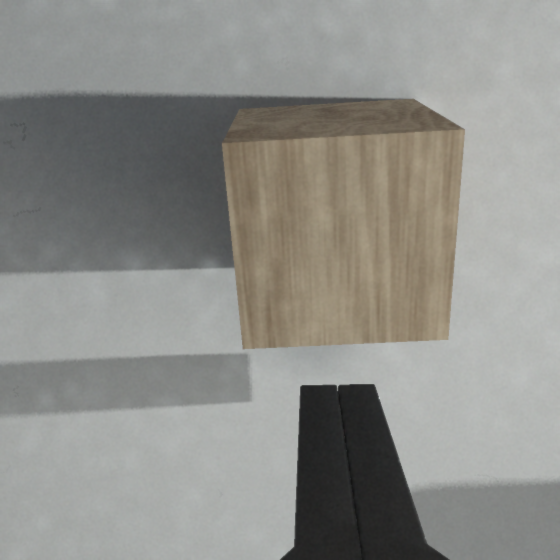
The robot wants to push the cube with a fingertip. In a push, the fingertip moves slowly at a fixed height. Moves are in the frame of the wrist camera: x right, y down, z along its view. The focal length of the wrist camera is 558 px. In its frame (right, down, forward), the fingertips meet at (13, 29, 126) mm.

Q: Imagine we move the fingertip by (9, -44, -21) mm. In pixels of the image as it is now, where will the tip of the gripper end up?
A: (394, 200)

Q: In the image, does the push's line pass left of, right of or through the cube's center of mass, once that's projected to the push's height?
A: Right of it

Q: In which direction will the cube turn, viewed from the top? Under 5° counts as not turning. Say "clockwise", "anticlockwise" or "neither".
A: anticlockwise
